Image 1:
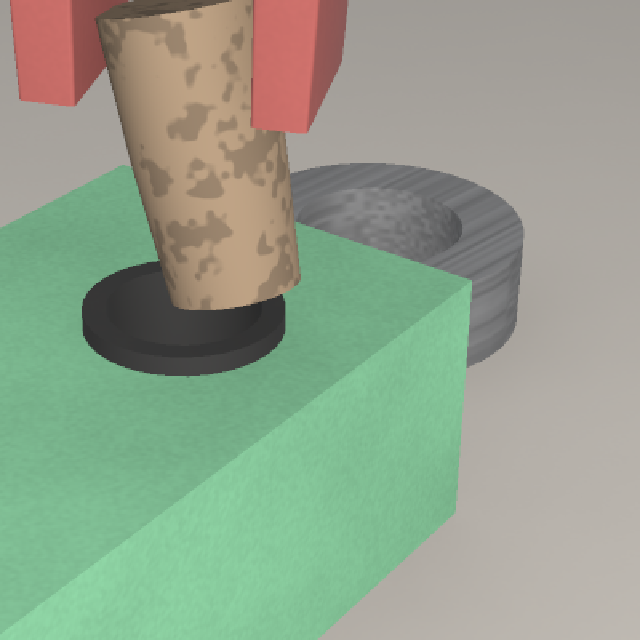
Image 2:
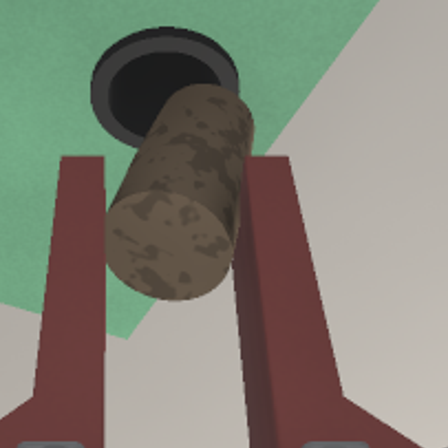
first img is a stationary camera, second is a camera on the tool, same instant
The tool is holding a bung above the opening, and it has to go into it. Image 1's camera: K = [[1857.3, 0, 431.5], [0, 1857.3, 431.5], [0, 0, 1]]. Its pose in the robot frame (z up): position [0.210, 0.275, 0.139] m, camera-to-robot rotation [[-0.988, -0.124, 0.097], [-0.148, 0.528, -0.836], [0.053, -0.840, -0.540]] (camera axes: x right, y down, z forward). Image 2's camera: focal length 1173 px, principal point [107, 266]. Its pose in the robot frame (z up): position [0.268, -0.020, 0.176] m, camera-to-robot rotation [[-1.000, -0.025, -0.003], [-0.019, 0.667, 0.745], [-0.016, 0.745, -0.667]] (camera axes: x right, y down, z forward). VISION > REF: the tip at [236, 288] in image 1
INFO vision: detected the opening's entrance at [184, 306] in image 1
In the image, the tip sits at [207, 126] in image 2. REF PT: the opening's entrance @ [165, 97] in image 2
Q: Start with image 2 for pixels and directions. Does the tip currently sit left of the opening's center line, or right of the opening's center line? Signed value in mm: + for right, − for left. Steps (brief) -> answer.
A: Tip at [207, 126], opening at [165, 97]
Gap along the axis ≈ 4.1 mm
Pushed straight in, it lands at [206, 108]
Its miss has a component of 40.6 px right
Scale that way ≈ 6.52 px/mm
Offset = 40.6 / 6.52 = 6.2 mm
Answer: 6.2

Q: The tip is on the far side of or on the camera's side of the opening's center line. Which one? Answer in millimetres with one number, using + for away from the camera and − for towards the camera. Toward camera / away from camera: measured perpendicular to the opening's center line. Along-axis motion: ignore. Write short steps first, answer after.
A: Image 2: tip at [207, 126], opening at [165, 97]
Image 1: tip at [236, 288], opening at [184, 306]
Let g be the gap along the axis, d the offset away from image 2's camera, and s the offset to the right in image 2
s ≈ 6.2 mm
In image 2 it looks 4.5 mm out along the axis: 0.64 g + 0.77 d - 0.02 s = 4.5
In image 1 it looks 1.8 mm out along the axis: 0.87 g - 0.48 d - 0.08 s = 1.8
Solving: g = 4.1 mm, d = 2.6 mm
Answer: 2.6

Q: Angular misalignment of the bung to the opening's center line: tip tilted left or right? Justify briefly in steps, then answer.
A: Tip at [207, 126]
30 mm back along its center line: [167, 240]
If it were straight, that would be at [216, 274]
The difference has a component of 47.4 px left
At about 7.5 px/mm, that's 47.4 / 7.5 = 6.3 mm
Its rear end leans asin(6.3 / 30) = 12° that way, so its tip points right
Answer: right

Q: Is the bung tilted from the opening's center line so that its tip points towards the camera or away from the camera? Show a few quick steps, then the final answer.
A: Tip at [207, 126]
30 mm back along its center line: [167, 240]
If it were straight, that would be at [216, 274]
The difference has a component of 28.6 px towards the camera
At about 5.03 px/mm, that's 28.6 / 5.03 = 5.7 mm
Its rear end leans asin(5.7 / 30) = 11° that way, so its tip points away from the camera
Answer: away
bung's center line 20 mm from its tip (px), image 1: [200, 110]
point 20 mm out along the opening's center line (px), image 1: [180, 142]
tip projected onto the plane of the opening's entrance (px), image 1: [236, 321]

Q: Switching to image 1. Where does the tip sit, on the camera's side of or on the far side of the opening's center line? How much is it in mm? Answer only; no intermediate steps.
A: 3.6 mm to the camera's side

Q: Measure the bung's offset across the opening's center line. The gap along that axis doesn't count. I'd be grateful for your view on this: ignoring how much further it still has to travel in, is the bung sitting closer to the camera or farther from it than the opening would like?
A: closer
